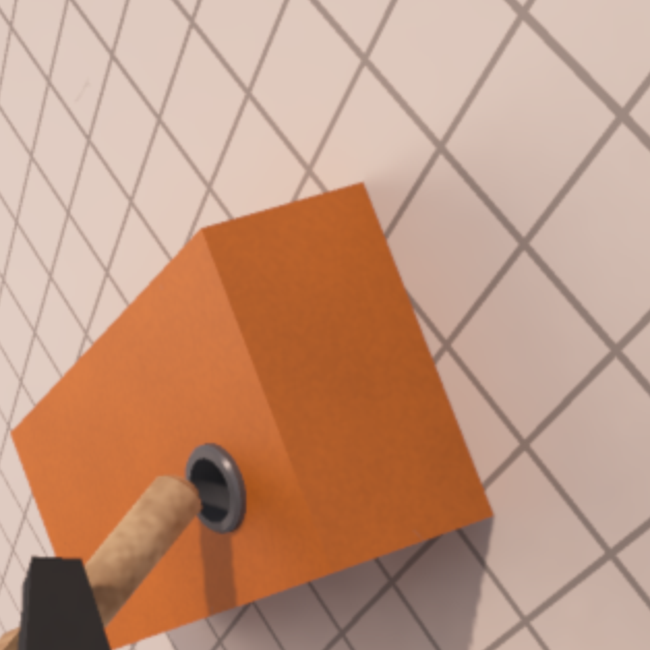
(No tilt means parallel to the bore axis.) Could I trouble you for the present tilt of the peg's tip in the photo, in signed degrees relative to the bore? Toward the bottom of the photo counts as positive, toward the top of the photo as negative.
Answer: -31°

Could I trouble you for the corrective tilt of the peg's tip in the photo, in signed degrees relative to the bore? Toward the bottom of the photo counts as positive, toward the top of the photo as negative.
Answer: +31°

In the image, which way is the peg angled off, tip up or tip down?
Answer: Tip up

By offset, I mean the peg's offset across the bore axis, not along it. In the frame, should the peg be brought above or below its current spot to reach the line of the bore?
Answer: Below

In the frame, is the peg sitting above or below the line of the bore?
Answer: Above

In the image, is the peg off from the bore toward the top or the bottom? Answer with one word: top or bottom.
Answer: top
